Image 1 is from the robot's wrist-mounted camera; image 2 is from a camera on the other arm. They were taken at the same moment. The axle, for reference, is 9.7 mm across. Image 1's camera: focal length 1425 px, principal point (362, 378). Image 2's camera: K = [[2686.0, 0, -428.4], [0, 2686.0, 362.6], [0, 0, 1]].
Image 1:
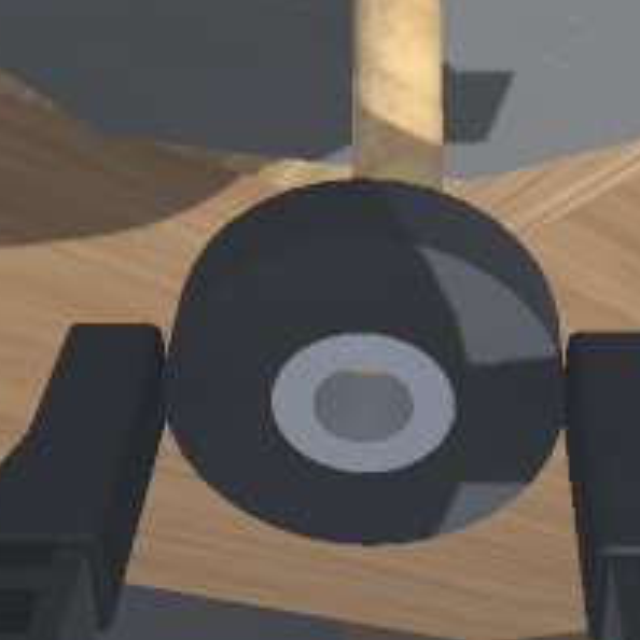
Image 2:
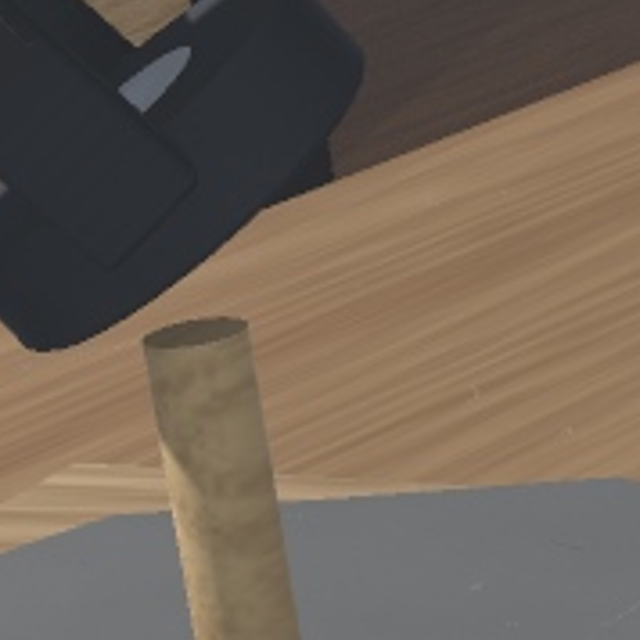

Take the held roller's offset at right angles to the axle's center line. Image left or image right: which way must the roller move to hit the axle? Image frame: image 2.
Image left
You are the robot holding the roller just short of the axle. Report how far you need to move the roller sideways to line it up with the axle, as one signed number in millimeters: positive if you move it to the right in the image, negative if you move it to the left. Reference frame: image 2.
-1.9 mm
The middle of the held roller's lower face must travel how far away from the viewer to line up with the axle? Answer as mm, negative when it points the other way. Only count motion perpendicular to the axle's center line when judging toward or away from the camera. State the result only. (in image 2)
3.1
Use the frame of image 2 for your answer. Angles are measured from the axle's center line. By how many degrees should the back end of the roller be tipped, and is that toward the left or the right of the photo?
31°, toward the right.
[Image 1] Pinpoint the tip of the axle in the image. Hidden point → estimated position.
(397, 219)
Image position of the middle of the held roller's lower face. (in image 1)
(367, 337)
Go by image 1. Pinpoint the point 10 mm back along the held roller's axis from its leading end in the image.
(363, 399)
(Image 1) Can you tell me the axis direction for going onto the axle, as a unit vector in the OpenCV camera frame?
[0.00, -0.95, 0.32]
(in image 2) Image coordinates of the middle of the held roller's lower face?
(194, 204)
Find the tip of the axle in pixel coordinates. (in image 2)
(194, 332)
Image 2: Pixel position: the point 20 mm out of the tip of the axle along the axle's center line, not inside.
(157, 123)
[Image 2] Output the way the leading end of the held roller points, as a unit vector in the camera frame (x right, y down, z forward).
[0.69, 0.71, 0.11]
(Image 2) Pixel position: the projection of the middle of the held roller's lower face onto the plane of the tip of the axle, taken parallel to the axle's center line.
(217, 337)
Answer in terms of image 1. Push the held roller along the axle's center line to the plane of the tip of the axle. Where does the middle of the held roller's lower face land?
(367, 226)
